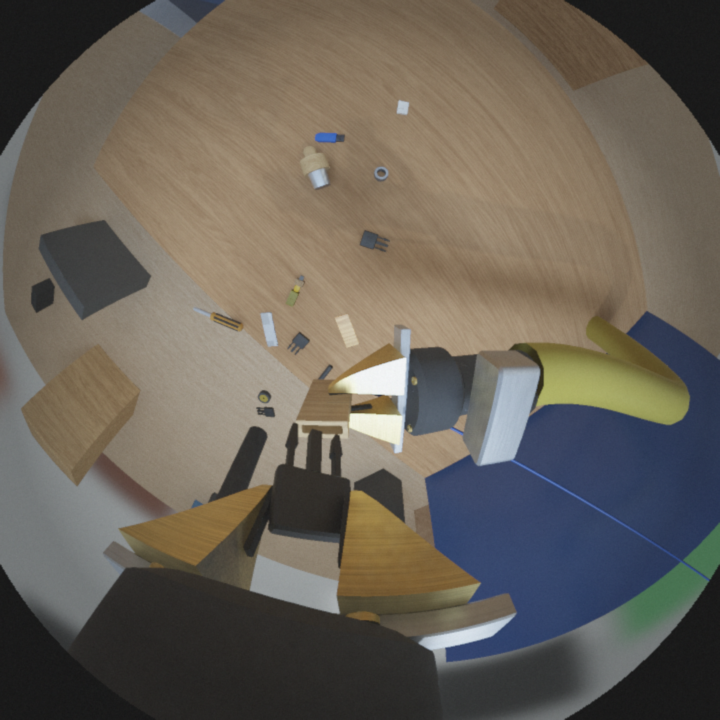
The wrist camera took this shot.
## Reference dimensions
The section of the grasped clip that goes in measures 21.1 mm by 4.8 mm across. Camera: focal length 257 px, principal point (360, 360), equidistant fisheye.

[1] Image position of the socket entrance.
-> (321, 429)
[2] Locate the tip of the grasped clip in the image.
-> (315, 432)
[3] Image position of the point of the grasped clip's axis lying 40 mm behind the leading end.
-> (311, 534)
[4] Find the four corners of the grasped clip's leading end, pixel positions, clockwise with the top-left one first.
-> (293, 422), (340, 435), (335, 442), (289, 429)
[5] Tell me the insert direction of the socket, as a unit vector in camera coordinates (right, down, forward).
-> [0.02, -0.35, 0.94]
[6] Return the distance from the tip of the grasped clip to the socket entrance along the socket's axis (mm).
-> 31.3 mm
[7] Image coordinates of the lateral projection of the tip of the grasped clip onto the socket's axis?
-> (311, 471)
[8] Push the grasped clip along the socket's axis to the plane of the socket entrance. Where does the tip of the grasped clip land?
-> (326, 394)
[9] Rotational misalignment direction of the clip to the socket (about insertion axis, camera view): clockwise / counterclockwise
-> clockwise
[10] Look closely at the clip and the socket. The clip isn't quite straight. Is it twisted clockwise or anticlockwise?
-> clockwise
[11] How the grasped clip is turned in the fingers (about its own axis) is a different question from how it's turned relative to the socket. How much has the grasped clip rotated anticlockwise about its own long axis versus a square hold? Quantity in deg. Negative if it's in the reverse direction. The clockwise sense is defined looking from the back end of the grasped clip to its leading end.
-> -28
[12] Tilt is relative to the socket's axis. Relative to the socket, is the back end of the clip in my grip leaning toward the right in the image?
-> Yes
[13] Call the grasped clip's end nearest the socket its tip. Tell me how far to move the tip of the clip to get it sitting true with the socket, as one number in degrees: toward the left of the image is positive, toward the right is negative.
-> -9°
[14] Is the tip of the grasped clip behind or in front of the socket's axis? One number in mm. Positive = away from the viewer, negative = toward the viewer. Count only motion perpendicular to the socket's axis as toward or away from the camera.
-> -21.4
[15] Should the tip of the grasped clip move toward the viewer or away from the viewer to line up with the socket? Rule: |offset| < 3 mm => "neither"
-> away
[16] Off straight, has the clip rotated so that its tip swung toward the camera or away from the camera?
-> Toward the camera
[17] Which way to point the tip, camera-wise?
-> Away from the camera.
